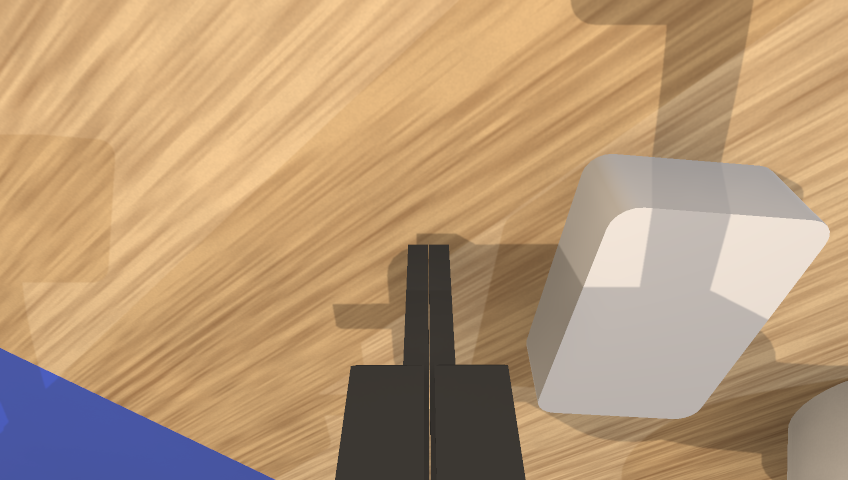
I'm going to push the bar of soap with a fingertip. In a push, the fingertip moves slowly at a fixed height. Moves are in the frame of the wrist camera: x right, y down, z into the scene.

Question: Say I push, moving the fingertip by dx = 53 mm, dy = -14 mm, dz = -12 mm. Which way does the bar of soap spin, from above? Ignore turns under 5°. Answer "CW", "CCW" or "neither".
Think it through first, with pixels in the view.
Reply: The push goes from [428, 271] to [623, 221].
In the view, it goes mostly right.
The center of mass is at [646, 301]. Projected to the push's height, it's at [639, 286].
The push's line passes above the center of mass.
Pushing right, above the center of mass, turns it clockwise.
Answer: CW

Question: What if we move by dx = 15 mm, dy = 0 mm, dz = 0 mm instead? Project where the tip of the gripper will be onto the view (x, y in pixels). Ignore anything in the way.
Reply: [478, 271]
